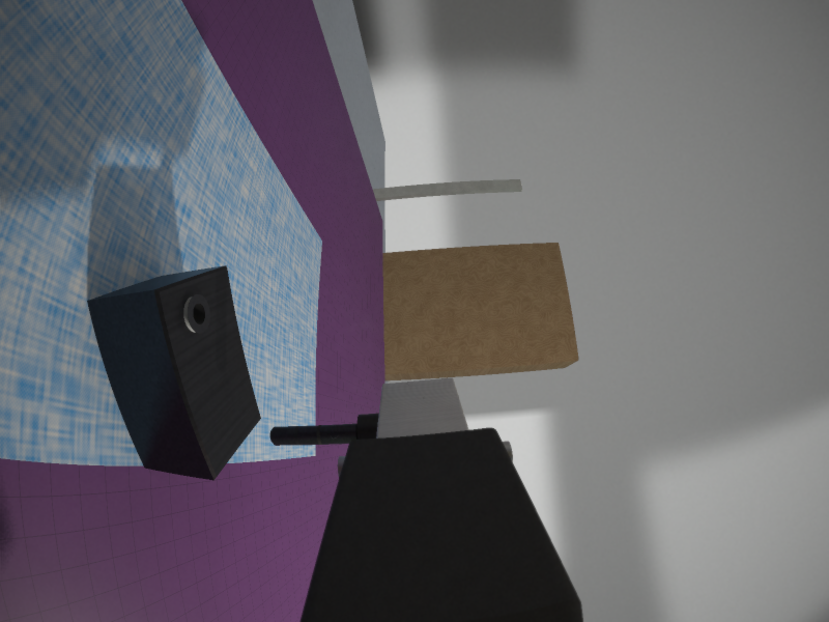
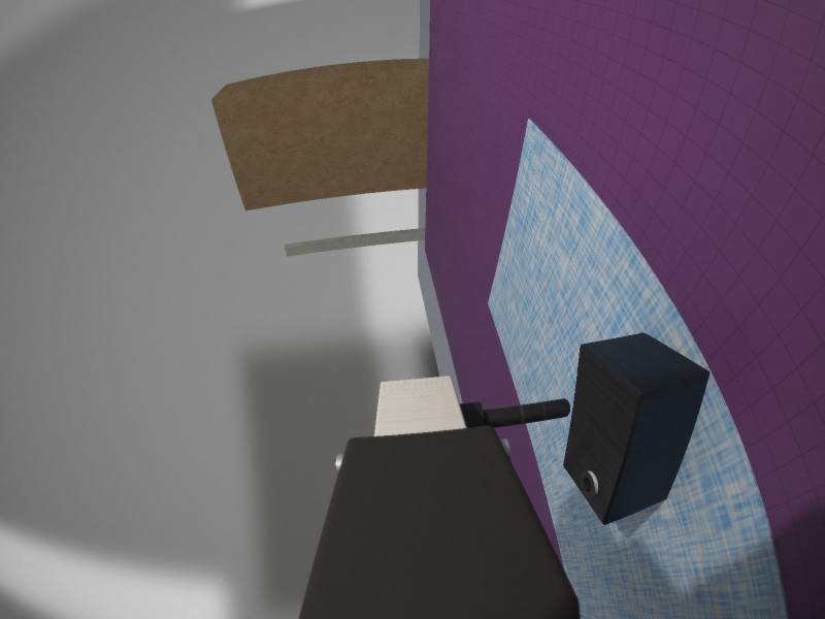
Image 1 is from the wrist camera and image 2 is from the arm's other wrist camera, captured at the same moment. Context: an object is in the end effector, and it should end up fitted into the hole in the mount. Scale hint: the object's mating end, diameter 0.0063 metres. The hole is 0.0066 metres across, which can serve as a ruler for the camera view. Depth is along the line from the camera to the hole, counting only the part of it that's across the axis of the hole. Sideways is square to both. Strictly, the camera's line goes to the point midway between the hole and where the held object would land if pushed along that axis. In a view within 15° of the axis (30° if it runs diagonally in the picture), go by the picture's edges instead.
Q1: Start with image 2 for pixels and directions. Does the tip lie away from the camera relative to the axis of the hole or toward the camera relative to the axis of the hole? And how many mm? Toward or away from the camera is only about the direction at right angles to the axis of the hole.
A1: toward, 30.6 mm

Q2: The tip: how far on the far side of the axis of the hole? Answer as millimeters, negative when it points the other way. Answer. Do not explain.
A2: -30.6

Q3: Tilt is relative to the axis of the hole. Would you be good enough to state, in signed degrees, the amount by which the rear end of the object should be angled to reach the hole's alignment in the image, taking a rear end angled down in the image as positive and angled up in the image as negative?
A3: +4°

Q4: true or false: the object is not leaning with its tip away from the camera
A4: true

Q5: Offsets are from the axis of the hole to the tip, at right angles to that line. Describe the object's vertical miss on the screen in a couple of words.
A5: Too far up

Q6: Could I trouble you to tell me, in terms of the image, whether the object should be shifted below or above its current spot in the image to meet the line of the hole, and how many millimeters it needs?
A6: Below, 30.4 mm
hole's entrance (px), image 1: (199, 313)
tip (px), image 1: (272, 436)
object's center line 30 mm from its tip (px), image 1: (360, 433)
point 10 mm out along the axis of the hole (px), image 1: (224, 311)
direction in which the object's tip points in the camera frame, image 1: [-1.00, 0.09, -0.01]
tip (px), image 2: (567, 407)
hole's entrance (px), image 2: (587, 484)
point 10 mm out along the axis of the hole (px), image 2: (566, 491)
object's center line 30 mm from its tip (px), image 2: (481, 420)
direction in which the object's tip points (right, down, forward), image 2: [1.00, -0.09, 0.01]
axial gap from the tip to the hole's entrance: 16.3 mm
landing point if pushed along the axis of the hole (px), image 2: (607, 397)
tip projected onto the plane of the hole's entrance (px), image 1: (232, 433)
